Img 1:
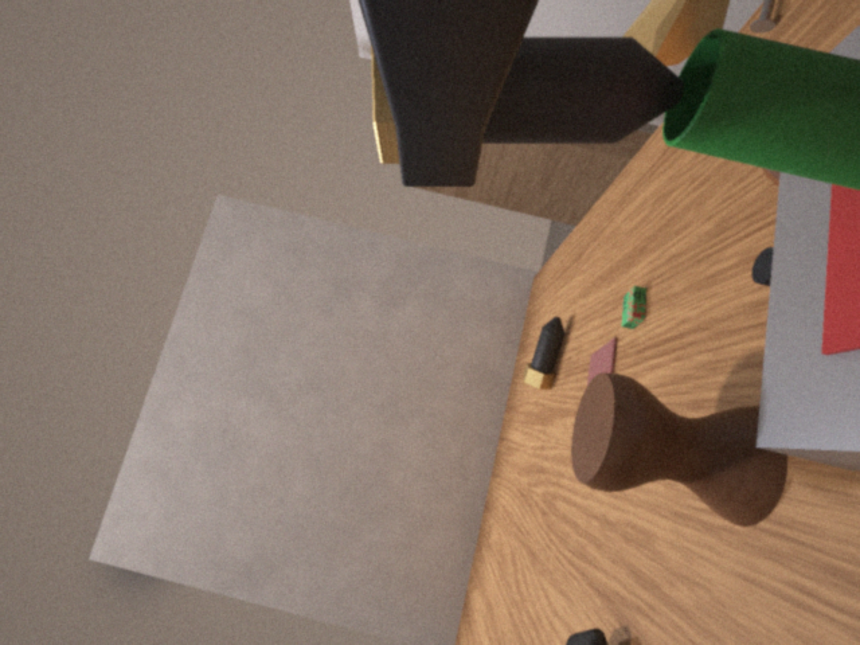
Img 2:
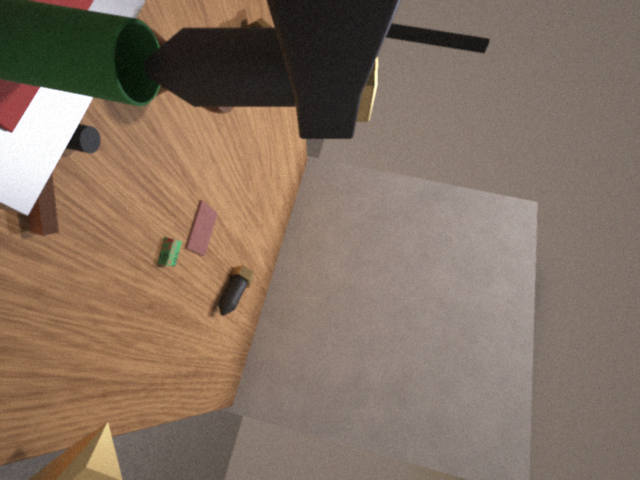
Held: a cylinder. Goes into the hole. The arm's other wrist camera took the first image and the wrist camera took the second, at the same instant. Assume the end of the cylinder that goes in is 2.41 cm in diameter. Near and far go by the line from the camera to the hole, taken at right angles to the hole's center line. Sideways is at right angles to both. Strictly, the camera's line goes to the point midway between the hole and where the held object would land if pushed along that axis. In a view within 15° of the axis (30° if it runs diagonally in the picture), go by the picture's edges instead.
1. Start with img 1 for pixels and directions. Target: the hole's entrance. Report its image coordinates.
[689, 89]

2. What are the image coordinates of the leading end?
[677, 92]

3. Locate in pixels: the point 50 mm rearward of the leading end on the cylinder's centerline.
[479, 92]

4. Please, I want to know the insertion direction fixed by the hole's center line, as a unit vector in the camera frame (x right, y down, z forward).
[0.97, 0.24, -0.03]

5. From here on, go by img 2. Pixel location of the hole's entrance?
[140, 64]

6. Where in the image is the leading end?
[148, 69]

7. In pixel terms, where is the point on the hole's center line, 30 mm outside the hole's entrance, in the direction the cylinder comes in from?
[224, 80]

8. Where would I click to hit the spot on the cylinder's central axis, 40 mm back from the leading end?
[266, 69]

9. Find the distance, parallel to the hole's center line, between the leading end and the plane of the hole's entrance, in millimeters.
2 mm

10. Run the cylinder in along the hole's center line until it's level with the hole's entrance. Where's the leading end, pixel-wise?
[142, 67]

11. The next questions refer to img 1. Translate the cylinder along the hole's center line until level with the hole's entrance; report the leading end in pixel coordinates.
[685, 94]

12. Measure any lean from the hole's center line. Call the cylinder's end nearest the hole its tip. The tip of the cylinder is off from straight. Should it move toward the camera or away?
toward

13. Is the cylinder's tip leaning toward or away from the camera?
It's leaning away from the camera.

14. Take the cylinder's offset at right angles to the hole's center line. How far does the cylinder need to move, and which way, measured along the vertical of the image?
1 mm toward the top

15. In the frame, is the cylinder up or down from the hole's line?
It's down from the line in the frame.

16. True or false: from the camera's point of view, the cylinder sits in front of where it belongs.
False

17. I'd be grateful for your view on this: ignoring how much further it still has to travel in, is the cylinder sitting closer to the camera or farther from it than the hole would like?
farther

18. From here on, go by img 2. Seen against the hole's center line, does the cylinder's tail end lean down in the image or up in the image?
up

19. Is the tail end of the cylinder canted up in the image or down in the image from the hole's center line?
up
